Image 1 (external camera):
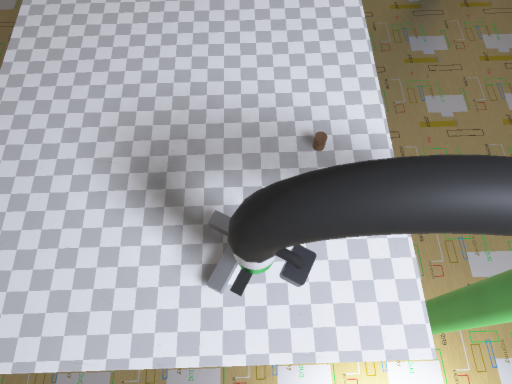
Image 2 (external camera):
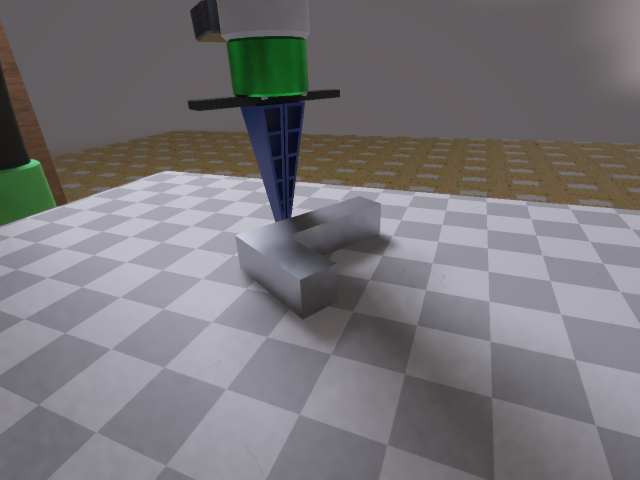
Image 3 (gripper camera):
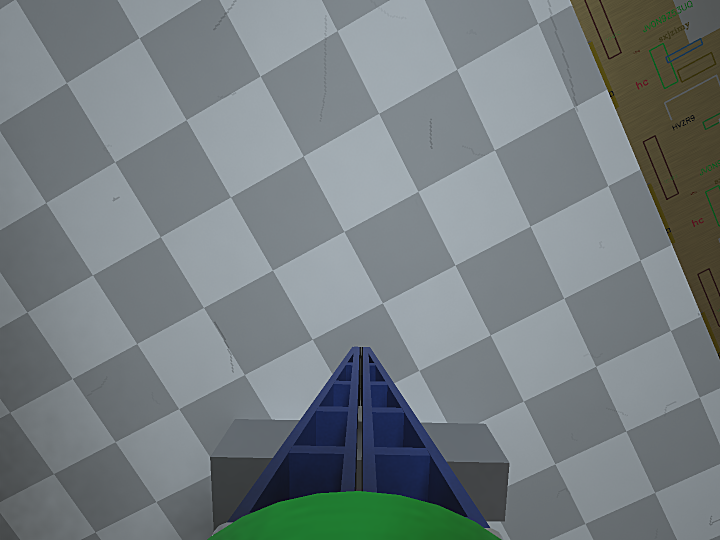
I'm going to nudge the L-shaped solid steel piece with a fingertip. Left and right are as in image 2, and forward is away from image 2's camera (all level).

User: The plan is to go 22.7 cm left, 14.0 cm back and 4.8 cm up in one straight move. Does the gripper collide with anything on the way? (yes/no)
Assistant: no
